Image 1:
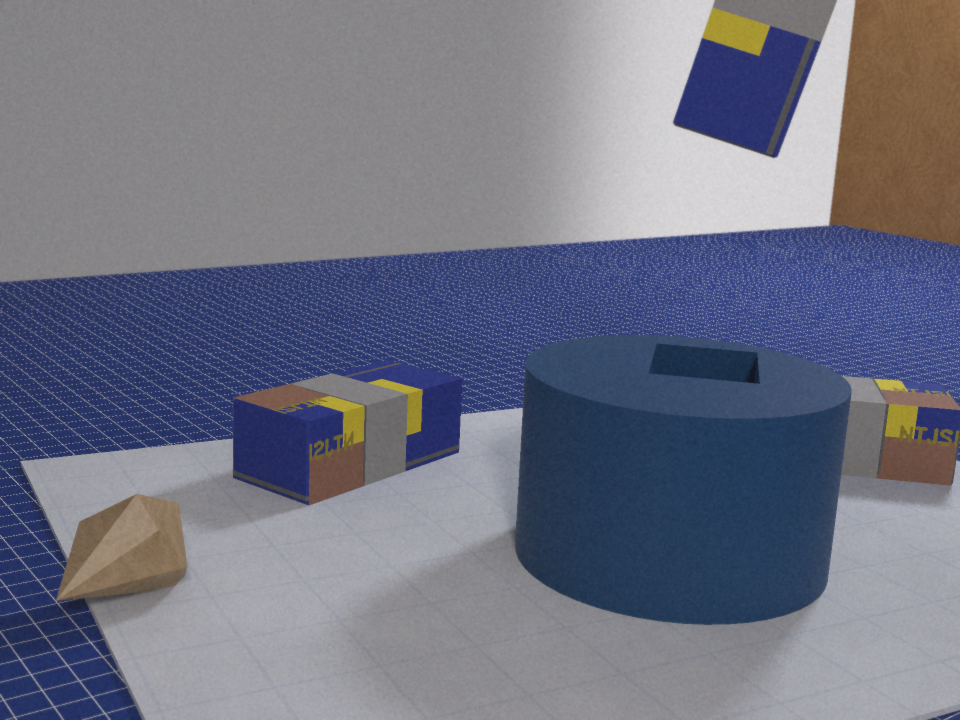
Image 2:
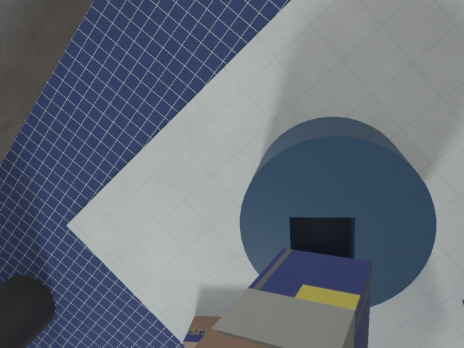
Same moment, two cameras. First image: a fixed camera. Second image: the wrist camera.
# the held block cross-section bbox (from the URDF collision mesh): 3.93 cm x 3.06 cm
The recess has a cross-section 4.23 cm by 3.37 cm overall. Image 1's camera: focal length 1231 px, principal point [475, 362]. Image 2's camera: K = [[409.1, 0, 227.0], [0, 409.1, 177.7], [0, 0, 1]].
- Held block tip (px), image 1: [726, 133]
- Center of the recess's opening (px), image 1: [705, 362]
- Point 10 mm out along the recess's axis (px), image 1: [708, 332]
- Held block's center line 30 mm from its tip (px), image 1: [763, 32]
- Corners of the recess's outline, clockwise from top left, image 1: [656, 343], [757, 352], [759, 383], [648, 373]
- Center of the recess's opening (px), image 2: [322, 253]
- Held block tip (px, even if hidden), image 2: [325, 304]
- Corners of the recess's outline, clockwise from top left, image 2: [289, 217], [355, 217], [354, 289], [291, 286]
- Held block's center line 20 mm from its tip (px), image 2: [310, 335]
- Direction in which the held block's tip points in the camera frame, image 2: [0.44, -0.21, 0.87]
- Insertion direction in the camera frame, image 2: [0.20, -0.29, 0.93]
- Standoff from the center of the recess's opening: 0.074 m
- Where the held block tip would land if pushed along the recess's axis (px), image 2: [321, 223]
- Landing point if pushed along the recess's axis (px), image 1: [703, 375]
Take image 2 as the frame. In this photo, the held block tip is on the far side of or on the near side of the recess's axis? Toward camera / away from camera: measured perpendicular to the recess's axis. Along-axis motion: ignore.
Near side
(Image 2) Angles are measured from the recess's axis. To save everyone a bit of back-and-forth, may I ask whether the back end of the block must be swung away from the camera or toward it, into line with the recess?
Away
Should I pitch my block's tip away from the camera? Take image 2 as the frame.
No.
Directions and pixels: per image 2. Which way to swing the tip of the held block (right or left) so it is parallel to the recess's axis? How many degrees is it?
Left, 14 deg
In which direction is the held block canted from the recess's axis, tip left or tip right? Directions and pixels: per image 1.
Left
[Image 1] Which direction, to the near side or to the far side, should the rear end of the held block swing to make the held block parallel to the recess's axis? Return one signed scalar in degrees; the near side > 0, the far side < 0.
-5
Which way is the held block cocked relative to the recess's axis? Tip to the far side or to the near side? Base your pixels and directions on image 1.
Far side
